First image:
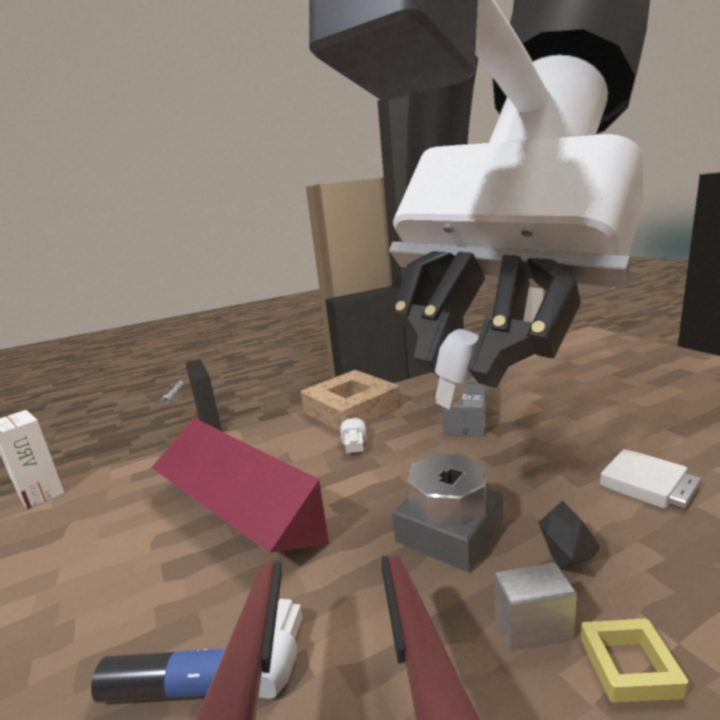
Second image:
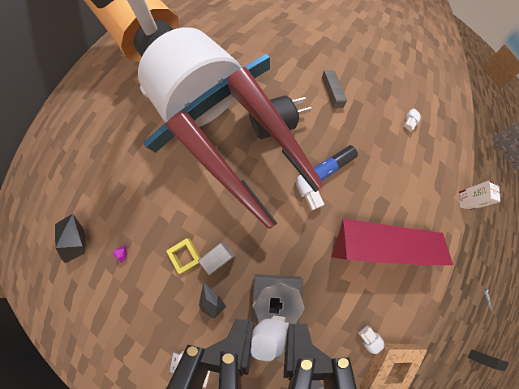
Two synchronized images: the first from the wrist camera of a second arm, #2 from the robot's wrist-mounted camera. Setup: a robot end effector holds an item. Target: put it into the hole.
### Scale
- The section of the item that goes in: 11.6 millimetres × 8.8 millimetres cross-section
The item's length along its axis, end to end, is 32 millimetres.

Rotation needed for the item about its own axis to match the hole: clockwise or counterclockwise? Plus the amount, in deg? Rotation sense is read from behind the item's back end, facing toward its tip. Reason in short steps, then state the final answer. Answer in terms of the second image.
Across its tip, its midline runs from [270, 324] to [286, 326]
Matched to the hole, that would run from [270, 324] to [286, 326]
So it's rolled about 0°
=> 0 deg
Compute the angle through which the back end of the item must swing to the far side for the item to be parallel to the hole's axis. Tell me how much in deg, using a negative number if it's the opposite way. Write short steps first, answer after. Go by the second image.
Tip at [278, 325]
30 mm back along its center line: [264, 346]
If it were straight, that would be at [283, 349]
The difference has a component of 5.6 px to the near side
At about 1.92 px/mm, that's 5.6 / 1.92 = 2.9 mm
Its back end leans asin(2.9 / 30) = 6° that way, so its tip points to the far side
=> +6
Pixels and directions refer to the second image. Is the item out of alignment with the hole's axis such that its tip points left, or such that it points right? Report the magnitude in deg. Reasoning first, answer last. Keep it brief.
Tip at [278, 325]
30 mm back along its center line: [264, 346]
If it were straight, that would be at [283, 349]
The difference has a component of 18.0 px left
At about 2.35 px/mm, that's 18.0 / 2.35 = 7.7 mm
Its back end leans asin(7.7 / 30) = 15° that way, so its tip points right
=> Right, 15 deg
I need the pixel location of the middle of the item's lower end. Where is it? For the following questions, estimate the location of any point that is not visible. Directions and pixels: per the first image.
[448, 401]
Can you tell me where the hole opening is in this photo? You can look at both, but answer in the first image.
[451, 476]
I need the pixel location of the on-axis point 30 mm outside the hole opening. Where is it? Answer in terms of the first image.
[448, 419]
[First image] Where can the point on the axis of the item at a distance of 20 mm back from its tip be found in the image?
[458, 362]
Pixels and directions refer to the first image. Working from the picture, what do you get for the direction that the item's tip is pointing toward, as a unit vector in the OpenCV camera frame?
[-0.10, 0.86, 0.50]
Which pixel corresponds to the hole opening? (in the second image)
[274, 305]
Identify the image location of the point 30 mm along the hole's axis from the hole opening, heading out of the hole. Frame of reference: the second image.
[277, 319]
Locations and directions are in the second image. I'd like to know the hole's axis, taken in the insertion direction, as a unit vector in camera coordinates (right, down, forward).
[0.01, 0.23, 0.97]
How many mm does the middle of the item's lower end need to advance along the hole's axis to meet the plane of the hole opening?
38.8 mm
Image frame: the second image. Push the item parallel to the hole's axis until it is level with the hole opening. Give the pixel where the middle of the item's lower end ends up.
[274, 306]
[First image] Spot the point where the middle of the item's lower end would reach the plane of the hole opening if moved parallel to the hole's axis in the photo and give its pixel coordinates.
[452, 475]
